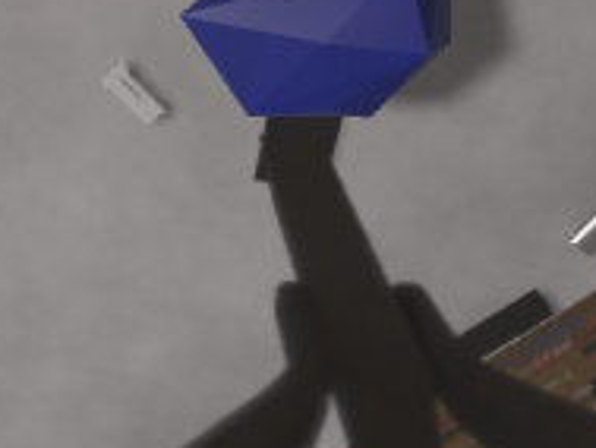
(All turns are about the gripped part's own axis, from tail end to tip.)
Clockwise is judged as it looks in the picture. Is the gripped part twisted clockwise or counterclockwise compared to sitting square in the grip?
counterclockwise
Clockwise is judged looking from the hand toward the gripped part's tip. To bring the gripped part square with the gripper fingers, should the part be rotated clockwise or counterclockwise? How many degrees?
clockwise, 14°
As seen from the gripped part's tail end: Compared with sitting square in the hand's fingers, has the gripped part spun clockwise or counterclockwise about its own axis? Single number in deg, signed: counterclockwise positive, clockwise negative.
14
